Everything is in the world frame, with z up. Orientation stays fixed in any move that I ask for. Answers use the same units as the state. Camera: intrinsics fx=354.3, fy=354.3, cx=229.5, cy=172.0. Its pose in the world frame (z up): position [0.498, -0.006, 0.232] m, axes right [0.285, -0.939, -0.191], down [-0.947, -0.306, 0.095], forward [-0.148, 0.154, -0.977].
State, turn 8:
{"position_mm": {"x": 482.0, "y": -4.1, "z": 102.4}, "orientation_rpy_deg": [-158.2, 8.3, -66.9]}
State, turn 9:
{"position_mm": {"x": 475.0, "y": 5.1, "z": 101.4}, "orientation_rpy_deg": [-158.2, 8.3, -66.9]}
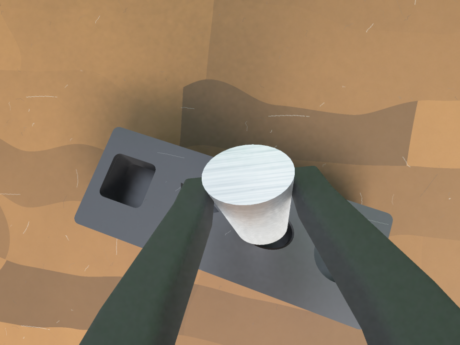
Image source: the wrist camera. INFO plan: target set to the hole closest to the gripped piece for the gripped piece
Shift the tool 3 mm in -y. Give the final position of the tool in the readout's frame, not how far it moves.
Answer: {"x": 475.0, "y": 2.1, "z": 101.4}
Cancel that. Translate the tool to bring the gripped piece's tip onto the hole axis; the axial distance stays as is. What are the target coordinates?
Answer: {"x": 475.6, "y": 2.7, "z": 101.2}
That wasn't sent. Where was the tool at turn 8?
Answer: {"x": 482.0, "y": -4.1, "z": 102.4}
